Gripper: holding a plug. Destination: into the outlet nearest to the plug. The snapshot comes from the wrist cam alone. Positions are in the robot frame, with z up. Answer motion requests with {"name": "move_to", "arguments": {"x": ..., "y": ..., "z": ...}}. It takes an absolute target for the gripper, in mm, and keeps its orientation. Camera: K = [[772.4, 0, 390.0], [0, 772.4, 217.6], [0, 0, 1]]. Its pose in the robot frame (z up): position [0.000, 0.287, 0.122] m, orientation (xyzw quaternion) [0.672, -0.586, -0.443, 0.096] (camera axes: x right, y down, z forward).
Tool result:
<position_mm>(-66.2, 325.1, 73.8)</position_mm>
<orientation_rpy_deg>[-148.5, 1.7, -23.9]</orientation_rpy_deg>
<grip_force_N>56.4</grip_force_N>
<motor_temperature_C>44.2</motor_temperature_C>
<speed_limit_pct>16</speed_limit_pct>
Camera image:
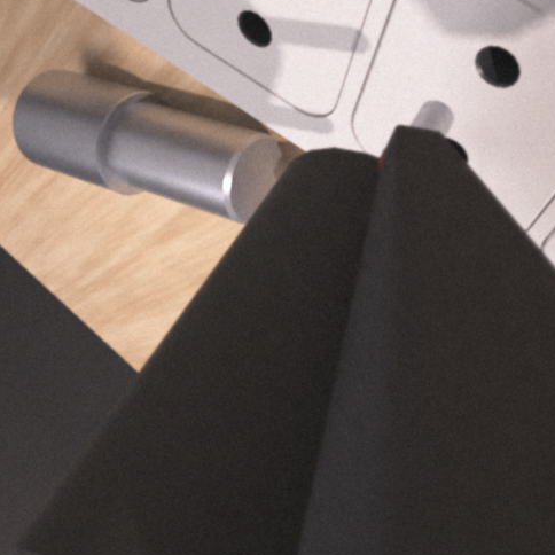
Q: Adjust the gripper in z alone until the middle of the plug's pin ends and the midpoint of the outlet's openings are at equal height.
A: {"name": "move_to", "arguments": {"x": -66.2, "y": 325.1, "z": 61.2}}
